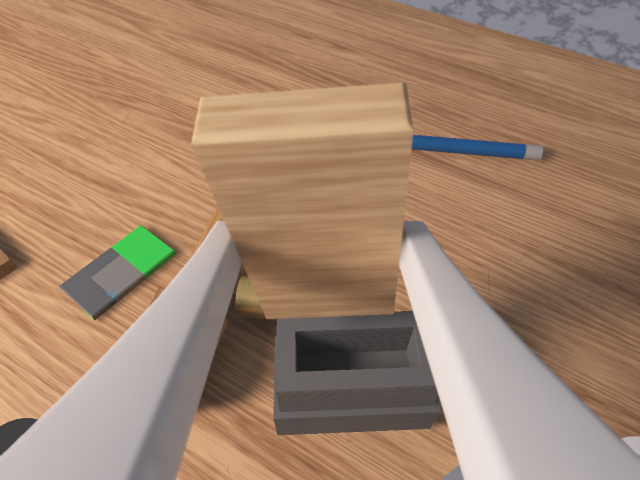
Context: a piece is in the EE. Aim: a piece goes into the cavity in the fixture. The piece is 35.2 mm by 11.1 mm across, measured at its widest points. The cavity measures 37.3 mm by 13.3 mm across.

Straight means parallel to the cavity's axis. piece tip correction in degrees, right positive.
-4
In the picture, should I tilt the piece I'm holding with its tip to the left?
Yes
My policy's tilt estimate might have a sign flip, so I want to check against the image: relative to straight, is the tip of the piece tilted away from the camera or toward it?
The tip is tilted away from the camera.
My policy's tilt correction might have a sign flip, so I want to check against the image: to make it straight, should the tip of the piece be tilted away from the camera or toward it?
The tip should be tilted toward the camera.
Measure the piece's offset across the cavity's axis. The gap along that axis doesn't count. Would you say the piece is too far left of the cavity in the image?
Yes
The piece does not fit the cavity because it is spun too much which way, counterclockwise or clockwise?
clockwise
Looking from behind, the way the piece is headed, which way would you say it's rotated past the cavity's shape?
Clockwise.
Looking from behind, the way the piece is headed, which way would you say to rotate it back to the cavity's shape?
Counterclockwise.
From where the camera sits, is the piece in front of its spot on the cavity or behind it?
behind
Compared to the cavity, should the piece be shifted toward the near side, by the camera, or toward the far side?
Toward the near side, 5.7 mm.
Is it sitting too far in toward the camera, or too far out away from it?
Too far out away from it
